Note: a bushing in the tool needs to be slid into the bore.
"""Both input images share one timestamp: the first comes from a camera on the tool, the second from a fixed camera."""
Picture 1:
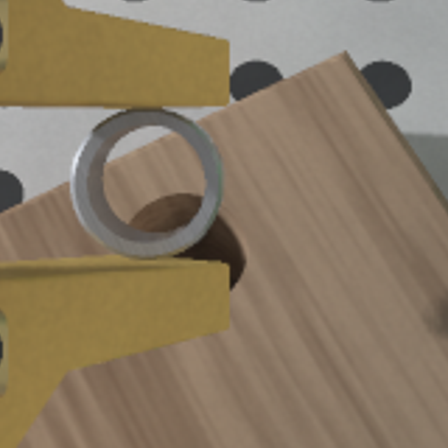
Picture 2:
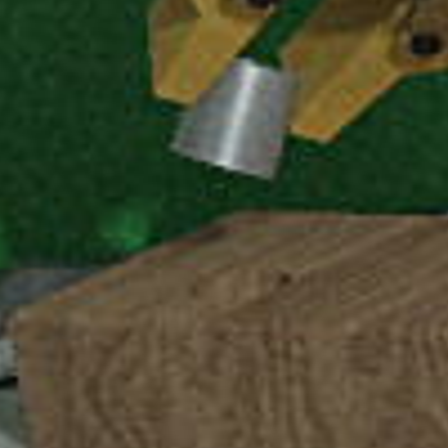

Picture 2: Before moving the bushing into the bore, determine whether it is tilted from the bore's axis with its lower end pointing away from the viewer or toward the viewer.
Toward
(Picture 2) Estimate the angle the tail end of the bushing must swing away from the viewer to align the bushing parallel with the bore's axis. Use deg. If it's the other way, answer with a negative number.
-11
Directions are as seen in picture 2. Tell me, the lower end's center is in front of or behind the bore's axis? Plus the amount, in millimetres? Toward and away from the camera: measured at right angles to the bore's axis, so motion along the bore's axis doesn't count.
In front, 2.0 mm
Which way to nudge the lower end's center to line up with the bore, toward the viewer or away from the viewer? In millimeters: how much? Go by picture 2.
Away, 2.0 mm
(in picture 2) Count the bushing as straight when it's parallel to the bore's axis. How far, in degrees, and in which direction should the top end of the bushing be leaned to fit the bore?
26° to the left
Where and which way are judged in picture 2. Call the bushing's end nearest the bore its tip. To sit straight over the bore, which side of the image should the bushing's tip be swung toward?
Right
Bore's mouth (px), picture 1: (183, 250)
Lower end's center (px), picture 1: (156, 179)
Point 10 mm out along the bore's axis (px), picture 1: (179, 213)
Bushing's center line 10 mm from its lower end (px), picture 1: (149, 182)
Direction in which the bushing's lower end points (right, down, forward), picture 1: [0.07, 0.00, 1.00]
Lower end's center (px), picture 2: (221, 164)
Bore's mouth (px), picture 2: (239, 286)
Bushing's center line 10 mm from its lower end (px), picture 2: (241, 94)
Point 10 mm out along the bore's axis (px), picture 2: (226, 217)
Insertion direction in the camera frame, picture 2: [0.10, 0.94, 0.33]
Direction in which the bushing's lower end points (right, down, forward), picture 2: [-0.29, 0.96, 0.04]
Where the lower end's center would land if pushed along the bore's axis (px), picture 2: (245, 289)
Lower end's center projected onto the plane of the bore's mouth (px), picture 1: (165, 250)
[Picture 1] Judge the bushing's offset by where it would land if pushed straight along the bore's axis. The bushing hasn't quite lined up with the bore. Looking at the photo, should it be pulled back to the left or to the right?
It should be pulled back to the right.
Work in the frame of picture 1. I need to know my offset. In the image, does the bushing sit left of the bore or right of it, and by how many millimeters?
Left of it, 2.1 mm
